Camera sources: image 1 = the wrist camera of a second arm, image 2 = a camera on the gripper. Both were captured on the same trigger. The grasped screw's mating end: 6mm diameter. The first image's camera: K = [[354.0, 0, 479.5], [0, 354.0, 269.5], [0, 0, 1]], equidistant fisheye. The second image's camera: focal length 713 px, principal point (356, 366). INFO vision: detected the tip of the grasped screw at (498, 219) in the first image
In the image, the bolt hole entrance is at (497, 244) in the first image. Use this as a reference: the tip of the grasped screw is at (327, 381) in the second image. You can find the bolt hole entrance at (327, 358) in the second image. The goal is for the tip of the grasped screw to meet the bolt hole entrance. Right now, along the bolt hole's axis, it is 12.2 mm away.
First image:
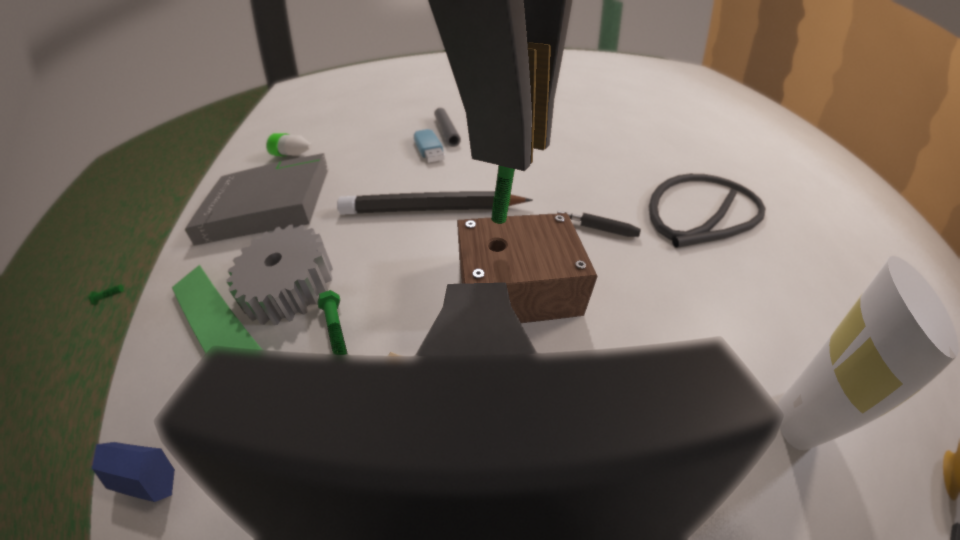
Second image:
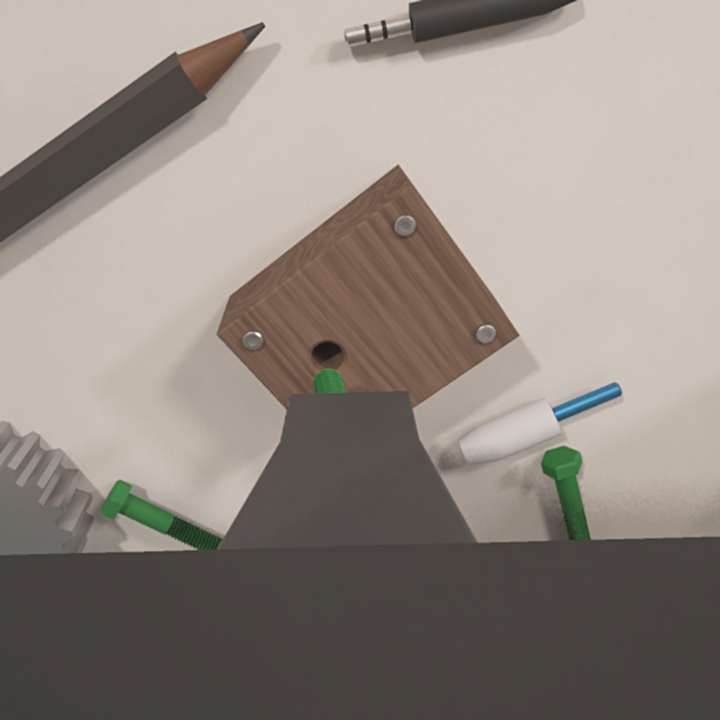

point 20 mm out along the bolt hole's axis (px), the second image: (328, 402)
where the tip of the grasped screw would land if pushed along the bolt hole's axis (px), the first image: (497, 243)

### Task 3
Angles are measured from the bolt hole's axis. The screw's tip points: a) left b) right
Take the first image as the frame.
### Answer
a

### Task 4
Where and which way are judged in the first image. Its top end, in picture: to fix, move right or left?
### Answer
left
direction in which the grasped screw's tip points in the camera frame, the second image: [-0.13, -0.39, 0.91]

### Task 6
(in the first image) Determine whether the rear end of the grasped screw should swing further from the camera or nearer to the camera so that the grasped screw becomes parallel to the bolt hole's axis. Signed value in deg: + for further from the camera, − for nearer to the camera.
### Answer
+0.4
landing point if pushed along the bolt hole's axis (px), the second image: (327, 356)
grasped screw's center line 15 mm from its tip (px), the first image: (503, 186)
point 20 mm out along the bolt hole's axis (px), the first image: (498, 202)
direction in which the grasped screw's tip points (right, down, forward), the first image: [-0.09, 0.69, 0.72]

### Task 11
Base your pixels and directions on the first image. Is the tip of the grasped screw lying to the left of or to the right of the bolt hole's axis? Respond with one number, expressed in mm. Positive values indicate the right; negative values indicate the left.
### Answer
+0.3

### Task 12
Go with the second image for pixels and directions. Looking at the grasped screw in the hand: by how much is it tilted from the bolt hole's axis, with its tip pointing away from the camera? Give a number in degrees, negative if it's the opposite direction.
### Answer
+2.1
